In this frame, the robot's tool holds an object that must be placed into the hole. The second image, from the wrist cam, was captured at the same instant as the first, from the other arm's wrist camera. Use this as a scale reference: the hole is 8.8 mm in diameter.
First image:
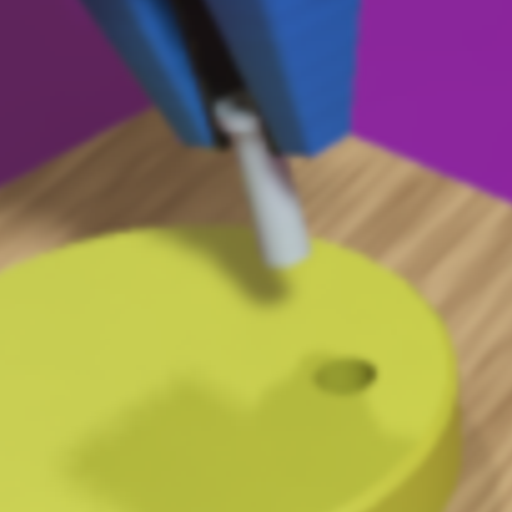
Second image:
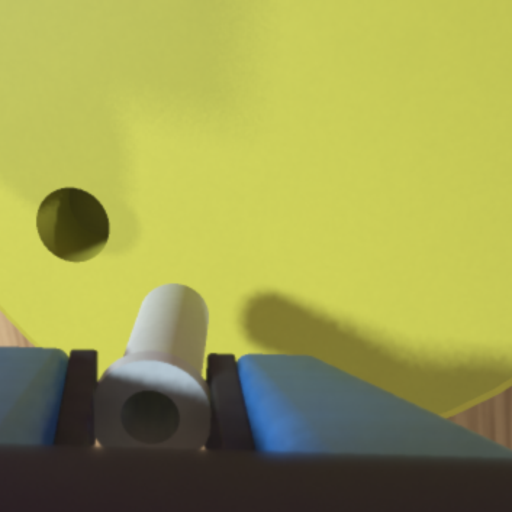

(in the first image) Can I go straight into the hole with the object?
Not yet. Swing the object's back end 6° right and 5° towards the camera, pivoting on its tip. Move the object 6 mm right and 14 mm towards the camera. Then slide it straight in.
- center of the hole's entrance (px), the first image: [345, 376]
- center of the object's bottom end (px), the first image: [285, 253]
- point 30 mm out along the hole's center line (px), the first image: [326, 186]
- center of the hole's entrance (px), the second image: [72, 225]
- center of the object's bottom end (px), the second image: [174, 316]
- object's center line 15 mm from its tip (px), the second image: [160, 374]
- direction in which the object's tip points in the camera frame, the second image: [0.11, -0.36, 0.93]
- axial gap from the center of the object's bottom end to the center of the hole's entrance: 12 mm
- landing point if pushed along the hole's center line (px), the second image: [196, 280]
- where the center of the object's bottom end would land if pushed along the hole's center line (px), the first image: [293, 324]
